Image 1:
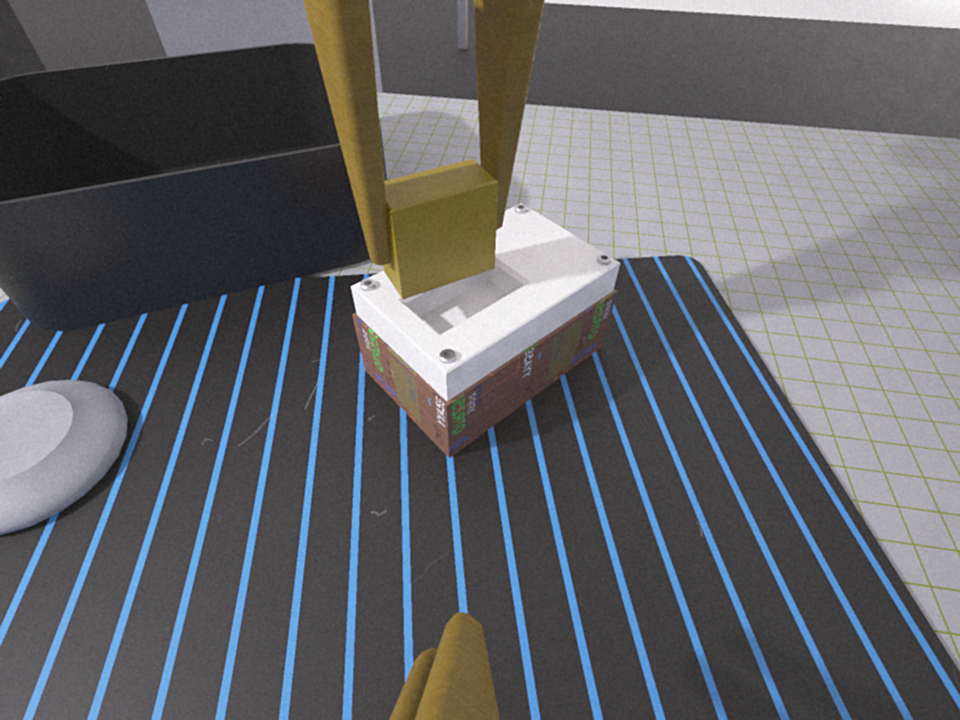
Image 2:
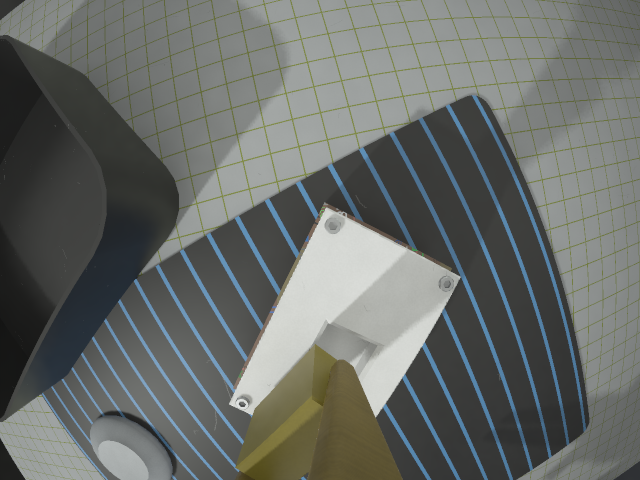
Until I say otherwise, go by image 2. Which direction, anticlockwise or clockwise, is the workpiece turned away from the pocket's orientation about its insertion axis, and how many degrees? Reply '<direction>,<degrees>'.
clockwise,13
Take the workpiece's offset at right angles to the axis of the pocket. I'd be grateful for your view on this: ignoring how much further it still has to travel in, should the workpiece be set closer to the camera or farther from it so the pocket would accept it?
closer
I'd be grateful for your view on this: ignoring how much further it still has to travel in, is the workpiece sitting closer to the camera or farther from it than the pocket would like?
farther
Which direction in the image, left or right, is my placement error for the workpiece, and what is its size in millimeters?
Left, 11.5 mm
